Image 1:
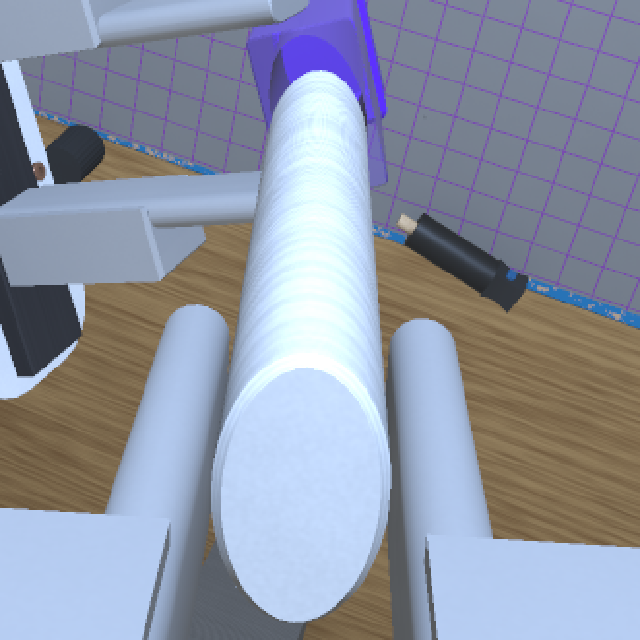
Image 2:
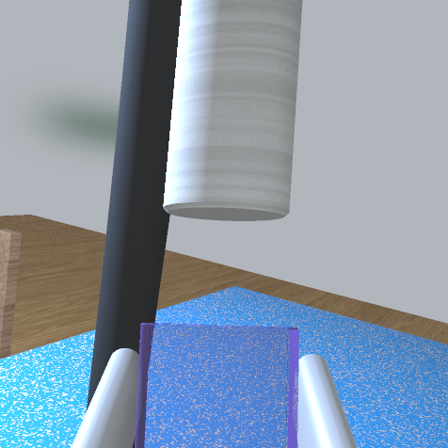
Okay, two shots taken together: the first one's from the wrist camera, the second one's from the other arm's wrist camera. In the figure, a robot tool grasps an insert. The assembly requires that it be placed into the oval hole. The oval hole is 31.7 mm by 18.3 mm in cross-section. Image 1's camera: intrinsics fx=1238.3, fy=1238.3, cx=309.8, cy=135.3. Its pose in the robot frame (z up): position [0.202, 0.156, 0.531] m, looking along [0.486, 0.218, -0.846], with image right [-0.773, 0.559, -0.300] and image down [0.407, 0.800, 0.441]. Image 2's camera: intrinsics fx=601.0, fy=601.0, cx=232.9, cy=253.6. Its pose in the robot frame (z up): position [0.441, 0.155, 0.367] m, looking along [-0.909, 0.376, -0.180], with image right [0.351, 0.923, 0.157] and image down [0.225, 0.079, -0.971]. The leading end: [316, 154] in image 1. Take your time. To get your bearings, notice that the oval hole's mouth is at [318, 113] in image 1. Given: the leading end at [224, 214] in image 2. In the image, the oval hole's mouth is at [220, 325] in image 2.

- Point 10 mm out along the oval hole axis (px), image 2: [221, 282]
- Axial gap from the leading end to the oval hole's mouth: 26.4 mm
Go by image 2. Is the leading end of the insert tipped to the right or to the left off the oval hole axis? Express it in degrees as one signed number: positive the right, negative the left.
-2
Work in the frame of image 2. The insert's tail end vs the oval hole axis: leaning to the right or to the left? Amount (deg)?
2° right
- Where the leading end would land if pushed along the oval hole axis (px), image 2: [221, 325]
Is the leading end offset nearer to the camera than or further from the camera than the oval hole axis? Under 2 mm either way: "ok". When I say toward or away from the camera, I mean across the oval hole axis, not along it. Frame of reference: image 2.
ok
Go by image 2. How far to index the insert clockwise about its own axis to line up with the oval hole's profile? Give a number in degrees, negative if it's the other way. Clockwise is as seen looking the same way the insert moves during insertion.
-16
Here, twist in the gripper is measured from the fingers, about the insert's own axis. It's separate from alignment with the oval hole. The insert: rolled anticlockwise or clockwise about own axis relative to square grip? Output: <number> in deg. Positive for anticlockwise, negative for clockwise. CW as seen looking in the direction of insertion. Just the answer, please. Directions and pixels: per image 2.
0
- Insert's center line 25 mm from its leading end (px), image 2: [232, 114]
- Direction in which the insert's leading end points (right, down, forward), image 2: [-0.07, 0.99, -0.13]
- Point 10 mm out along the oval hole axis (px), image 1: [317, 127]
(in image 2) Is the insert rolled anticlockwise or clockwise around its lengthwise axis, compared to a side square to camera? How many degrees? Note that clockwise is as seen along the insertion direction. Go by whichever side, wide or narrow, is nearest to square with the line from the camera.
16° clockwise
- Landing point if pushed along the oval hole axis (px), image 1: [319, 114]
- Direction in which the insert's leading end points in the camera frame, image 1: [0.02, -0.32, 0.95]
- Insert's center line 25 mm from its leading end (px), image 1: [313, 208]
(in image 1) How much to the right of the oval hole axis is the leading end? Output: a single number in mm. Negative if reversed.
0.2
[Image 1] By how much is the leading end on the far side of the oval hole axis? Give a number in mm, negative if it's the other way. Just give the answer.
0.2
